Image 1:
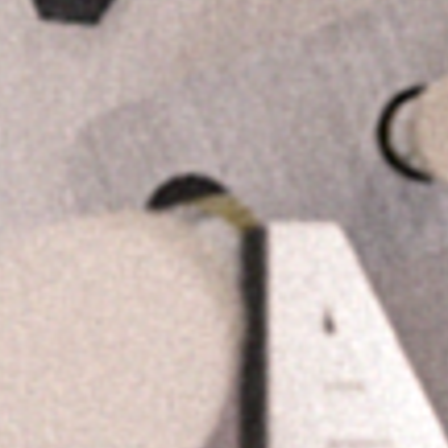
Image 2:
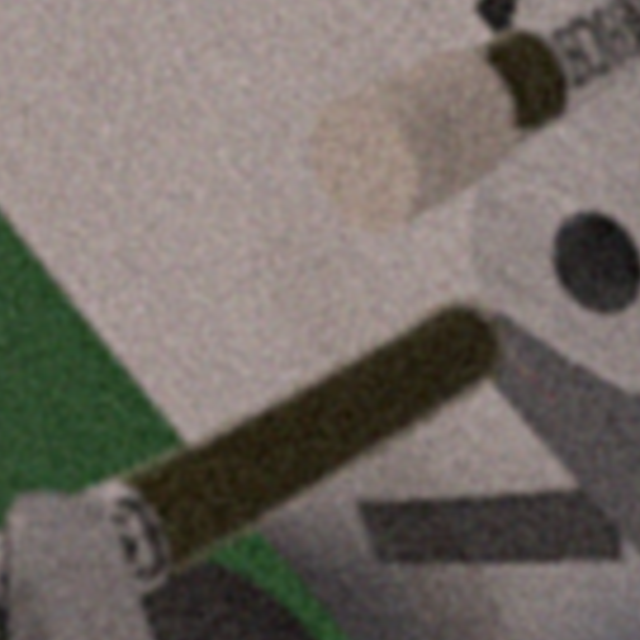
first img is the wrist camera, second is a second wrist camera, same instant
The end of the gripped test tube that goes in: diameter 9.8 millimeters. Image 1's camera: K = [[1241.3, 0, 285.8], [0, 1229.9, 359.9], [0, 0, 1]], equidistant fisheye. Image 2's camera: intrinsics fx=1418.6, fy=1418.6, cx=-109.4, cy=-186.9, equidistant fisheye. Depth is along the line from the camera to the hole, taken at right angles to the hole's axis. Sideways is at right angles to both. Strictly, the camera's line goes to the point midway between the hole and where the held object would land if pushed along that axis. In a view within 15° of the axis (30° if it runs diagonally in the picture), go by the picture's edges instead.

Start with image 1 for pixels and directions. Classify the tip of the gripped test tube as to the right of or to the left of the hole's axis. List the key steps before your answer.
Tip at (219, 237), hole at (191, 222)
Gap along the axis ≈ 27.1 mm
Pushed straight in, it lands at (231, 221)
Its miss has a component of 40.0 px right
Scale that way ≈ 7.5 px/mm
Offset = 40.0 / 7.5 = 5.3 mm
Final answer: right
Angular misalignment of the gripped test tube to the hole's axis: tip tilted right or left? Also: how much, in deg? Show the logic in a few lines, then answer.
Tip at (219, 237)
50 mm back along its center line: (176, 278)
If it were straight, that would be at (180, 291)
The difference has a component of 3.7 px left
At about 13.94 px/mm, that's 3.7 / 13.94 = 0.3 mm
Its tail end leans asin(0.3 / 50) = 0° that way
Final answer: 0°
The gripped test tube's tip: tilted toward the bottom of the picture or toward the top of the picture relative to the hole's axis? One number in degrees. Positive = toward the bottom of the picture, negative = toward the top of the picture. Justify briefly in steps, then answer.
Tip at (219, 237)
50 mm back along its center line: (176, 278)
If it were straight, that would be at (180, 291)
The difference has a component of 12.6 px toward the top of the picture
At about 13.78 px/mm, that's 12.6 / 13.78 = 0.9 mm
Its tail end leans asin(0.9 / 50) = 1° that way, so its tip points toward the bottom of the picture
Final answer: 1
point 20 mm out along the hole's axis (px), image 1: (177, 233)
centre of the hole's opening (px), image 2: (596, 263)
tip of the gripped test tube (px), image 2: (474, 337)
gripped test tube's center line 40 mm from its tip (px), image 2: (161, 517)
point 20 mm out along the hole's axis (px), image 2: (492, 336)
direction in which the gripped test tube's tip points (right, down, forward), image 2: [0.87, -0.17, 0.46]
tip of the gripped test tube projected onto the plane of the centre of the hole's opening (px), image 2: (620, 235)
